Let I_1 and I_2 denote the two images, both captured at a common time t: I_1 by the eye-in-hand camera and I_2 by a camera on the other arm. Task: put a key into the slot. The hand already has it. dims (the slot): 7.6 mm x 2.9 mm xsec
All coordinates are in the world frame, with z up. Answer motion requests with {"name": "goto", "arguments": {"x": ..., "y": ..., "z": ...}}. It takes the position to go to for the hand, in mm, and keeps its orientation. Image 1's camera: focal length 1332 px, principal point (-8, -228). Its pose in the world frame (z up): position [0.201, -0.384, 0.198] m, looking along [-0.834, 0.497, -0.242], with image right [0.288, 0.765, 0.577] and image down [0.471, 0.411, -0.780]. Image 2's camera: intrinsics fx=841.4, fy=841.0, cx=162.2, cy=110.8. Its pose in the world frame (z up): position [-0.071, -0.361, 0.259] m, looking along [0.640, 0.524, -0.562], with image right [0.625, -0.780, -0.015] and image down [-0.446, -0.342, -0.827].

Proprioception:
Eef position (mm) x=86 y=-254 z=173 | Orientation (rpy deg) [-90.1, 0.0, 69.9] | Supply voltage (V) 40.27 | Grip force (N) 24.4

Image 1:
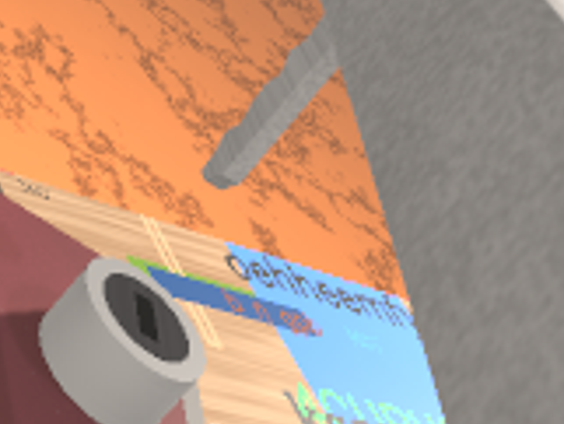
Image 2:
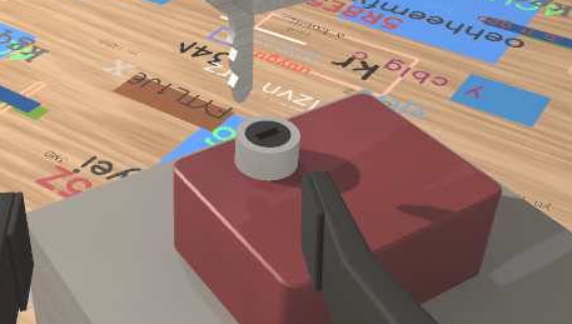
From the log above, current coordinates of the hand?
x=86 y=-254 z=173

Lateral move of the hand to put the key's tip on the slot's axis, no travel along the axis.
{"name": "goto", "arguments": {"x": 96, "y": -258, "z": 173}}

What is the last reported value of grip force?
24.4 N
